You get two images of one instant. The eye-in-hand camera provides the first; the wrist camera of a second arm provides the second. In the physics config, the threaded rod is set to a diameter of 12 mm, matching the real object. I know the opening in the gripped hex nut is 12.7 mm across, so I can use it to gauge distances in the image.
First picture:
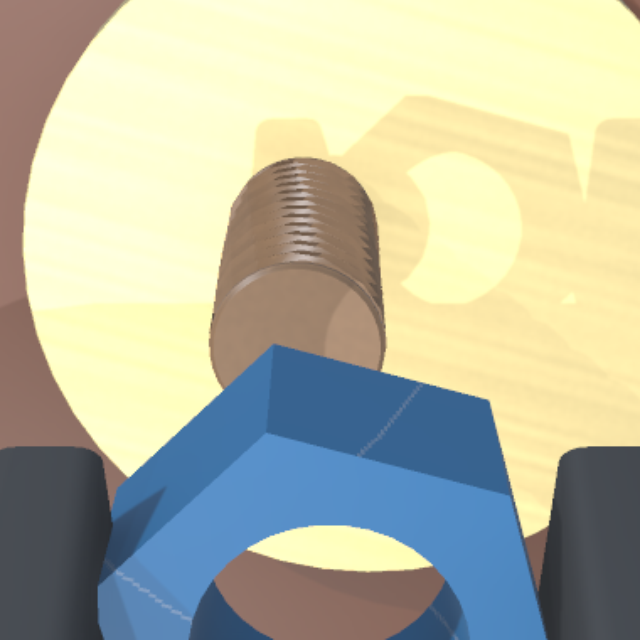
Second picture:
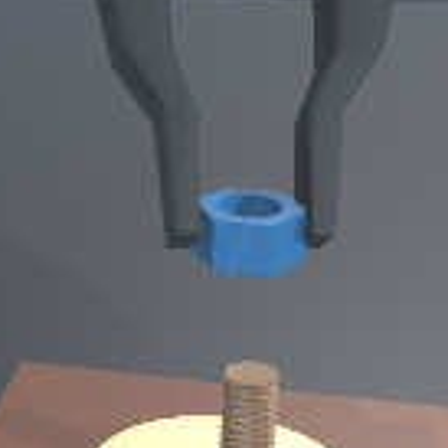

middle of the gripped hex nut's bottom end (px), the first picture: (329, 539)
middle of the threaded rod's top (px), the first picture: (297, 348)
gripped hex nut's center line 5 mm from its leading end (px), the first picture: (329, 592)
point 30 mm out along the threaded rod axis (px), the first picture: (284, 597)
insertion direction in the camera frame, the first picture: [0.00, -0.22, 0.98]
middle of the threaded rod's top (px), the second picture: (251, 372)
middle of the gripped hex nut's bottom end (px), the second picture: (247, 257)
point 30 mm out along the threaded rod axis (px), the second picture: (260, 229)
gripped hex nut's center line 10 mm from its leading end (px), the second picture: (250, 206)
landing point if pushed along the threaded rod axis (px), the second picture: (241, 372)
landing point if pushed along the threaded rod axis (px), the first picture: (329, 349)

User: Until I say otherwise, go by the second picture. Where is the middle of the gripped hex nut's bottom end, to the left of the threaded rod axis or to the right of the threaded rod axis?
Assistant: left

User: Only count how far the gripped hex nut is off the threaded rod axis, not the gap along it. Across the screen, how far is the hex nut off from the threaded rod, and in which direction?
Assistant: 2.1 mm to the left

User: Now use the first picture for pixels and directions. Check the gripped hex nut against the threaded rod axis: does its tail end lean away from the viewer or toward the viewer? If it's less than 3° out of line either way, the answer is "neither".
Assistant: neither
